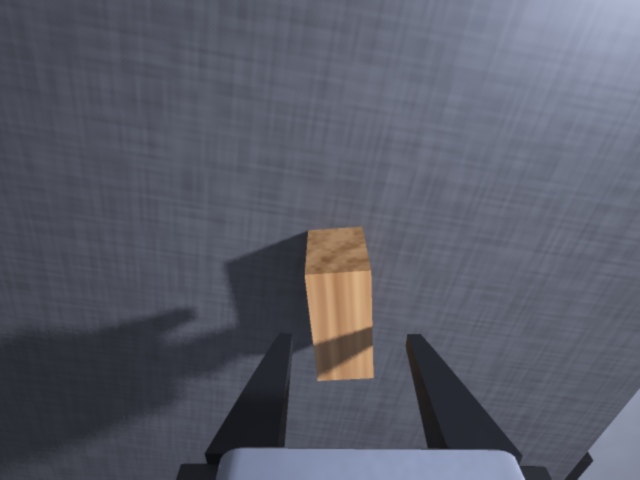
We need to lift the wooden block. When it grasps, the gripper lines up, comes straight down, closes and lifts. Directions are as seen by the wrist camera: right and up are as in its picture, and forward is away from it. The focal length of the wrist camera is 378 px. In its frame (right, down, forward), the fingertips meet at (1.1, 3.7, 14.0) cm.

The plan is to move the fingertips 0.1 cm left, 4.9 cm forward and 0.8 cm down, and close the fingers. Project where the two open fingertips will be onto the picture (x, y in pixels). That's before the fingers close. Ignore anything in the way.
(296, 330) and (381, 330)

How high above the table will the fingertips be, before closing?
0.7 cm

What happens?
It's held firmly, and lifts cleanly.
